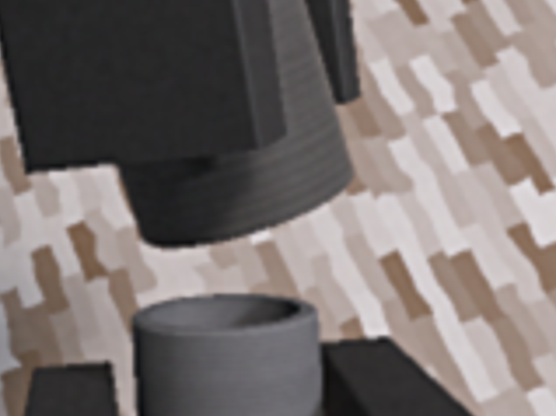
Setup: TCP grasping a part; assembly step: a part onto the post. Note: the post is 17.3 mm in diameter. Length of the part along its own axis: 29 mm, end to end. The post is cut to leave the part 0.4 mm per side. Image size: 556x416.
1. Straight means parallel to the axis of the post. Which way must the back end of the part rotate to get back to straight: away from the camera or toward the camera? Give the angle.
Away from the camera, 8.5°
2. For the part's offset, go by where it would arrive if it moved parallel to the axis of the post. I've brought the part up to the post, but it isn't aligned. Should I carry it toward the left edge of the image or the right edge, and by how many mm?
The left edge, 2.7 mm
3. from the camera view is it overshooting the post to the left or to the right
to the right
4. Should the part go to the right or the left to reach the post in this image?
The left
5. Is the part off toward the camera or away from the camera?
away from the camera
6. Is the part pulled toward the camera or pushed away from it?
pushed
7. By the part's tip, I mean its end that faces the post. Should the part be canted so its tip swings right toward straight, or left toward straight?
Left
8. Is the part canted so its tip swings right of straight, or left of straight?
Right
